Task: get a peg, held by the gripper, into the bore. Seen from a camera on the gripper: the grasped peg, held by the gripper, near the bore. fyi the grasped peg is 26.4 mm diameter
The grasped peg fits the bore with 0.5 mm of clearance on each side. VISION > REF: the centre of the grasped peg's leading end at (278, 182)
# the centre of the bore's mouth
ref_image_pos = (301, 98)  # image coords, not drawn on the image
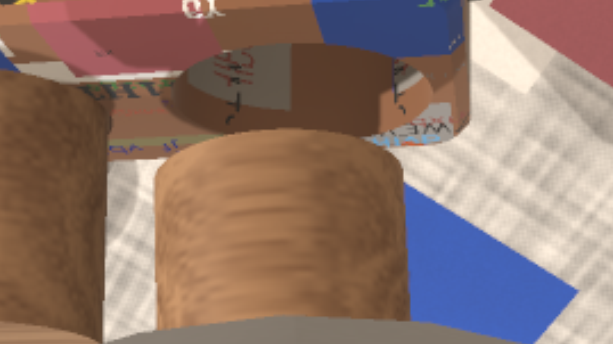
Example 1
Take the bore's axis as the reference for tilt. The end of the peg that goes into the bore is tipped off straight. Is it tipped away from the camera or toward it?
away
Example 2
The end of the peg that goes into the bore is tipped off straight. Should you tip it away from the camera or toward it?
toward
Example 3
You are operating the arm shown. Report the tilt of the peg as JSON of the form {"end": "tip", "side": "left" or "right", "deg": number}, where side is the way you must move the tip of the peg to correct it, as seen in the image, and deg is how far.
{"end": "tip", "side": "right", "deg": 2.6}
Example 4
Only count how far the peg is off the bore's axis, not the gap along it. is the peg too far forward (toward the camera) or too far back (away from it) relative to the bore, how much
too far back, 2 mm
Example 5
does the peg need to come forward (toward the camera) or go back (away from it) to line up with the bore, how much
forward, 2 mm
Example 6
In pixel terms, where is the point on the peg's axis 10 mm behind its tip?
(281, 273)
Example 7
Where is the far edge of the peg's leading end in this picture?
(279, 225)
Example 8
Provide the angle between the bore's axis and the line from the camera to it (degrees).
68.4°
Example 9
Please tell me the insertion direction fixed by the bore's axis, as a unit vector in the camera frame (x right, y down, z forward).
[0.01, -1.00, 0.10]
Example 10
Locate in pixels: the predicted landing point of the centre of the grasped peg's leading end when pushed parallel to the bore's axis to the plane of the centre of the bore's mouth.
(279, 106)
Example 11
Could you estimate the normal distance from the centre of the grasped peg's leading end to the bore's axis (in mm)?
3 mm
